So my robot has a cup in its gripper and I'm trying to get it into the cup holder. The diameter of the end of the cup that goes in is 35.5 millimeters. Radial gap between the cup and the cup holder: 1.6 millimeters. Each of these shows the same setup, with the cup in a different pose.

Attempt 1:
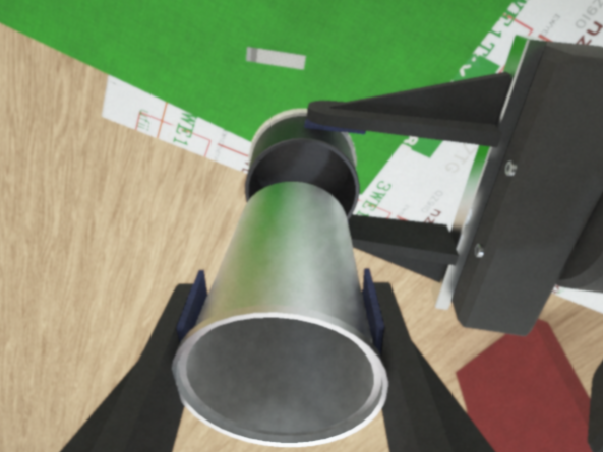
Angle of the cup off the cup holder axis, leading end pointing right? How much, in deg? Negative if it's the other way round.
+2

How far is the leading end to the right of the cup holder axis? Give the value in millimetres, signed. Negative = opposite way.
-3
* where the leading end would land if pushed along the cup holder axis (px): (294, 203)
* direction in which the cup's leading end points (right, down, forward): [0.05, -0.55, 0.83]

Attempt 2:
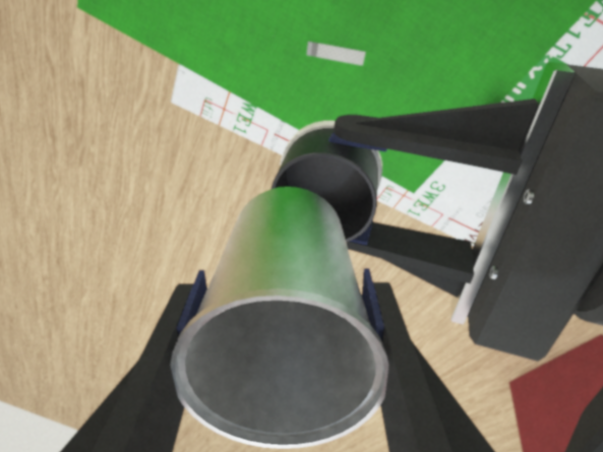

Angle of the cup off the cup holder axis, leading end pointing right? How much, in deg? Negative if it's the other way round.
-8

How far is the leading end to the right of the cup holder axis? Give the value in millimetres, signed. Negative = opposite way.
-8
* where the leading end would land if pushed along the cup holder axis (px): (302, 195)
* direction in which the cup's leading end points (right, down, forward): [0.02, -0.48, 0.88]

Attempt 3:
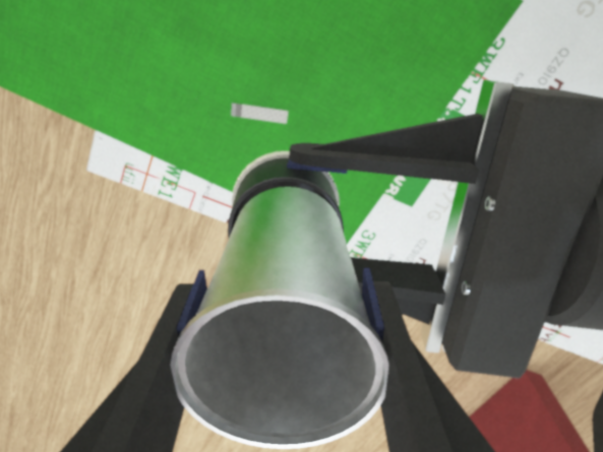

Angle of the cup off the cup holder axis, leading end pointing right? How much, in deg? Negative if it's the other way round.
+2

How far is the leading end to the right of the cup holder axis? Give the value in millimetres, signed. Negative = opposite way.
+1
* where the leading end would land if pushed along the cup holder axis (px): (288, 224)
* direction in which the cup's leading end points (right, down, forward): [0.02, -0.48, 0.88]

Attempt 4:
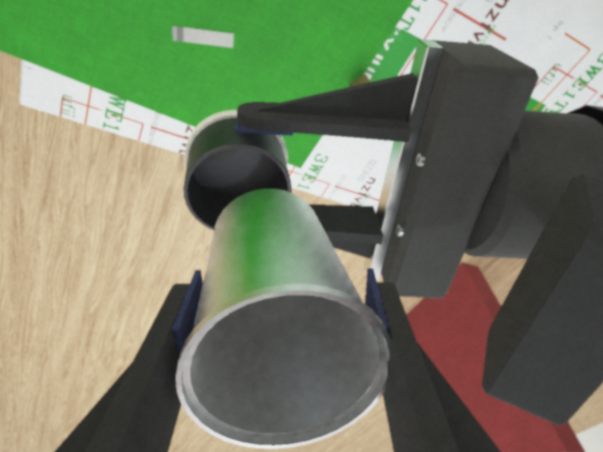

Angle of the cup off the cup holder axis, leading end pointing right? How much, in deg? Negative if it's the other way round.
0

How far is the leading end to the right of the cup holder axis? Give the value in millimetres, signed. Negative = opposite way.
+9
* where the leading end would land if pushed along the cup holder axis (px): (261, 191)
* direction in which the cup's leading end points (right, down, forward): [-0.13, -0.46, 0.88]

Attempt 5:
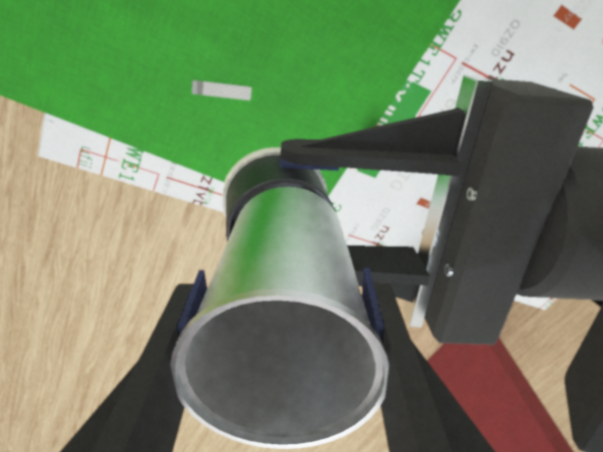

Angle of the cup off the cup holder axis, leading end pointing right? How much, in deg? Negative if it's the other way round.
+9

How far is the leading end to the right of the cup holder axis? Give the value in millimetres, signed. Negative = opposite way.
+2
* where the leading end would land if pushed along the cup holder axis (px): (283, 217)
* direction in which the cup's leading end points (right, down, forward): [0.02, -0.48, 0.88]

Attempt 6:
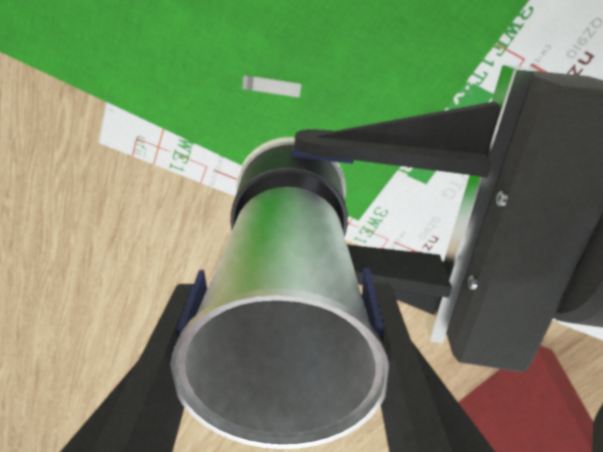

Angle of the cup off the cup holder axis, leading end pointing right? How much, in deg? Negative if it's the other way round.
0

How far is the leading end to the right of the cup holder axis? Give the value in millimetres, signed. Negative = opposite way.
0
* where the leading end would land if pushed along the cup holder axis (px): (289, 223)
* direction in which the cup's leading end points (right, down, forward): [0.02, -0.48, 0.88]

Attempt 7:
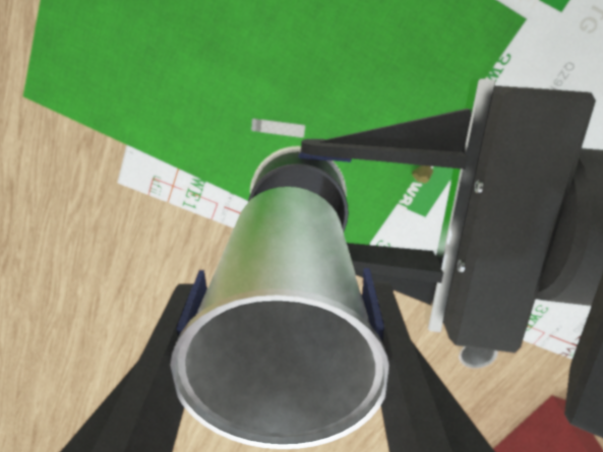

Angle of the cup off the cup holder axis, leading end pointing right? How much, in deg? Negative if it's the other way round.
-1

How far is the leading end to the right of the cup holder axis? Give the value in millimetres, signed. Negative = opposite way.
-3
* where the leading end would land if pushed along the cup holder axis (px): (291, 206)
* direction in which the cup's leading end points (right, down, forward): [0.02, -0.48, 0.88]
